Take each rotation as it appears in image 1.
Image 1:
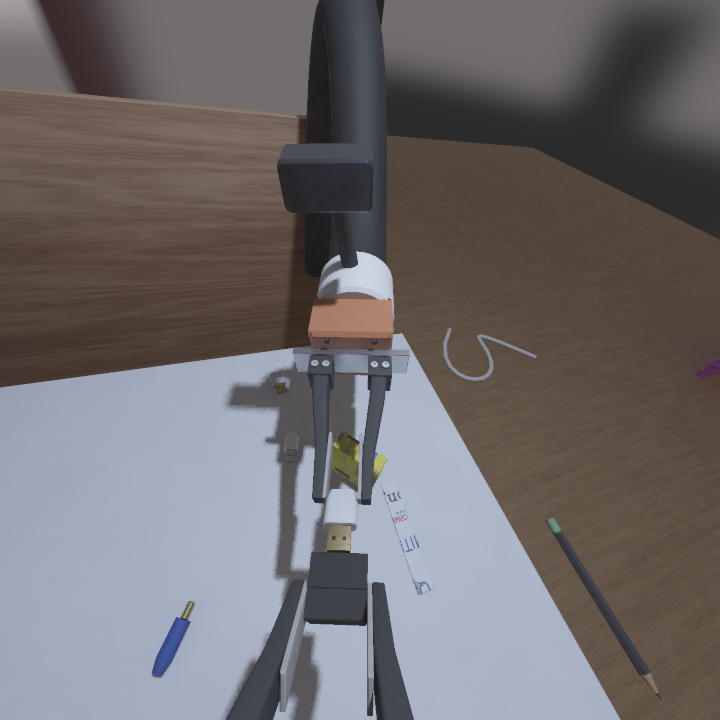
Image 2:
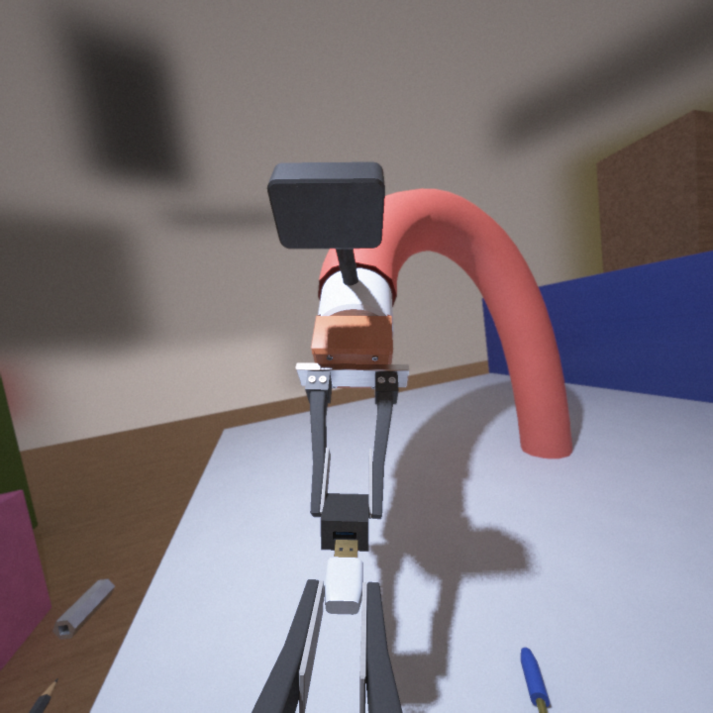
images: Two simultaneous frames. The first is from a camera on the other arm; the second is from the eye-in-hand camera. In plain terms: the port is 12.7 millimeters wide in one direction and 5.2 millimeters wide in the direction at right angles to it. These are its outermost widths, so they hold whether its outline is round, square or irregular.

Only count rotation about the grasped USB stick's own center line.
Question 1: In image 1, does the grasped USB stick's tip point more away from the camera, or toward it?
toward
